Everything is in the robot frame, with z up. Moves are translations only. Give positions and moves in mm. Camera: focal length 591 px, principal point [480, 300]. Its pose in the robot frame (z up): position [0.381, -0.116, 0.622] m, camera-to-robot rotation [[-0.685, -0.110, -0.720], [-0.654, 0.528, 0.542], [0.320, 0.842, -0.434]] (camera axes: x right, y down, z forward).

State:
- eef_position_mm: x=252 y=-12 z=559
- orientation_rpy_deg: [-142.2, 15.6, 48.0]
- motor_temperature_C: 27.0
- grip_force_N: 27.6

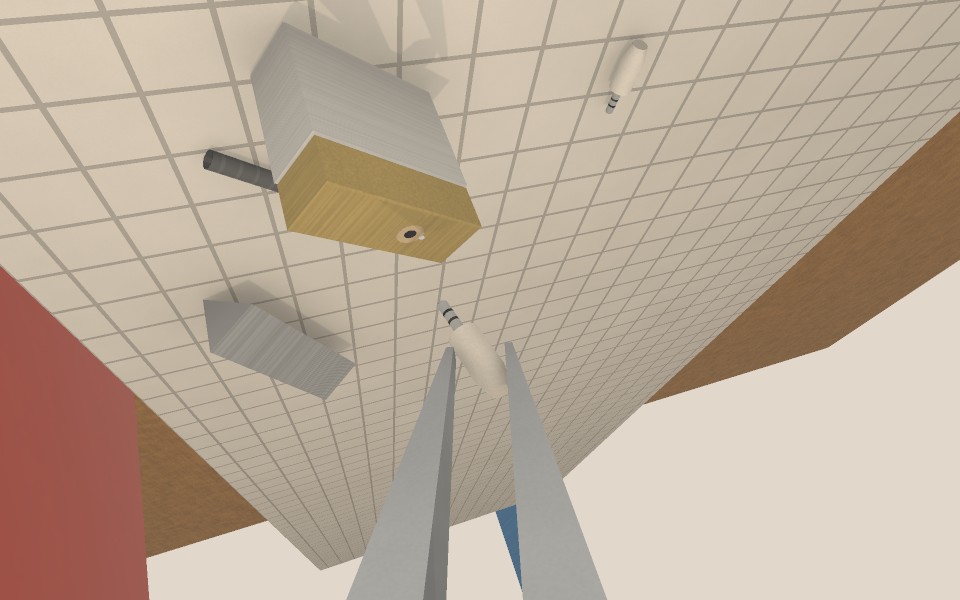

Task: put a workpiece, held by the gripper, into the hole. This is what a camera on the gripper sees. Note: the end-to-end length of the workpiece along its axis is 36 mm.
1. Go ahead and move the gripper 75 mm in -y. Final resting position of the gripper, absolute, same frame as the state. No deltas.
x=252 y=-87 z=559
